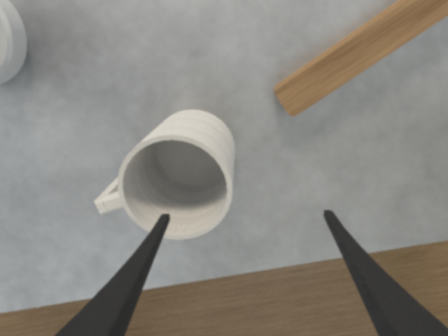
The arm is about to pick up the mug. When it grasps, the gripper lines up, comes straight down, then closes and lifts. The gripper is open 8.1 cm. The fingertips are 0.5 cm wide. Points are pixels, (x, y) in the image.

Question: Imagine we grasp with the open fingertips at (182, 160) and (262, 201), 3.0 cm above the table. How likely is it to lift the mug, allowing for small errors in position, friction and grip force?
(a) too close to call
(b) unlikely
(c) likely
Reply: c
